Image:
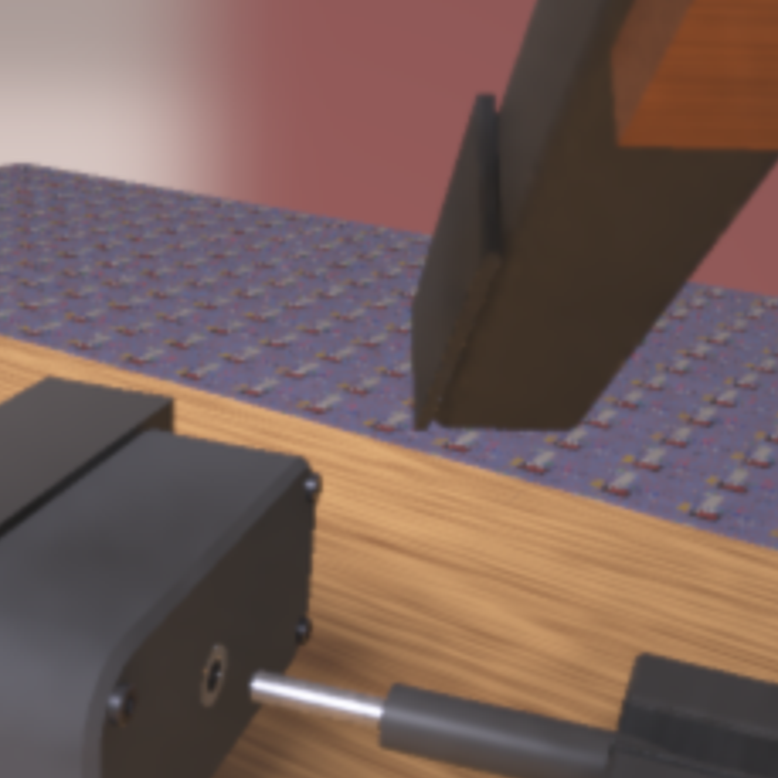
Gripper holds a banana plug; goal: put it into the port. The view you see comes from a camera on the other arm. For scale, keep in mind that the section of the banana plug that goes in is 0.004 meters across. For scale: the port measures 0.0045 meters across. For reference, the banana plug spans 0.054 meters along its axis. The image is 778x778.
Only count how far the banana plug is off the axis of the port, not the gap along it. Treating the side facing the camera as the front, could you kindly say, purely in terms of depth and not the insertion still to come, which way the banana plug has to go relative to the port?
Toward the front

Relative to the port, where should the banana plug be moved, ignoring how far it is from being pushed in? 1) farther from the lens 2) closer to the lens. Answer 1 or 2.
2
